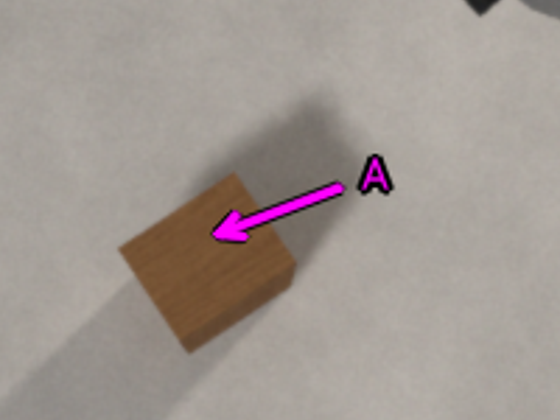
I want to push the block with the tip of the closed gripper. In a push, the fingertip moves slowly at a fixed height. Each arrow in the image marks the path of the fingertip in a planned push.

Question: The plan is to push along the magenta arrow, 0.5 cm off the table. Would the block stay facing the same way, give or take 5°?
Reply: No
